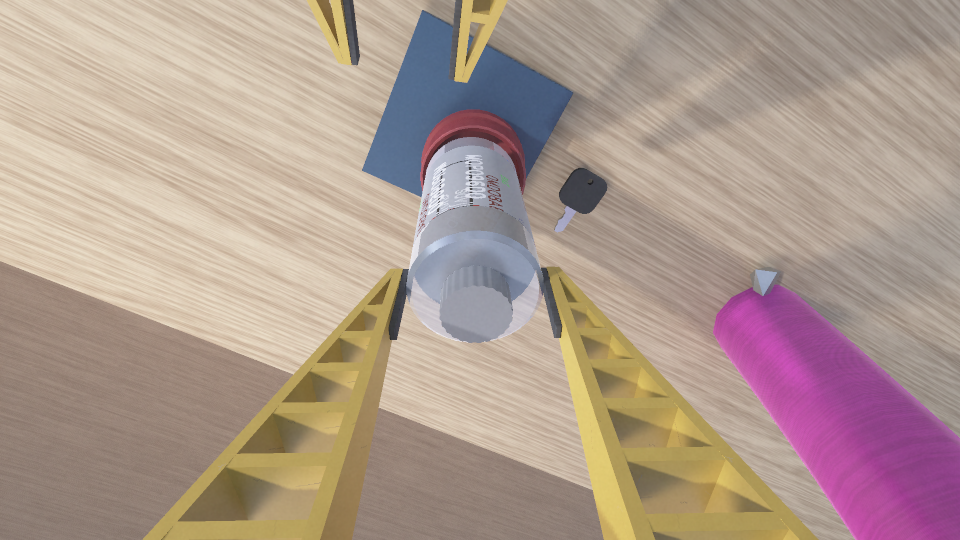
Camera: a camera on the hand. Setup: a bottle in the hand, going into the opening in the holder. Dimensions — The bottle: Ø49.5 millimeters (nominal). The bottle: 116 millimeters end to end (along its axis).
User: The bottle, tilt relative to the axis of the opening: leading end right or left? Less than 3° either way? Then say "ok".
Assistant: ok
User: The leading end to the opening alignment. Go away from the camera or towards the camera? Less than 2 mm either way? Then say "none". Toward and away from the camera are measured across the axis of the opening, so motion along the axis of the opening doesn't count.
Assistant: none
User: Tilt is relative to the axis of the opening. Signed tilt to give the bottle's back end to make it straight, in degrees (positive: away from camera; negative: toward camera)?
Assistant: -5°
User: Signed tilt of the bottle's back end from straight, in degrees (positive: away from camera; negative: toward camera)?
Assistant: +5°
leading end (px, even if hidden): [471, 181]
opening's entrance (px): [473, 179]
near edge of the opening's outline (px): [473, 132]
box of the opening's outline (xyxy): [426, 132, 519, 222]
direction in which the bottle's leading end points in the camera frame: [-0.03, -0.55, 0.84]
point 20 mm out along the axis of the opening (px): [473, 191]
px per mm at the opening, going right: 1.8
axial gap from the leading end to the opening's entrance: 2.0 mm
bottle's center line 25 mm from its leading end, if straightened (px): [471, 196]
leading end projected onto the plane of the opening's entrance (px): [471, 179]
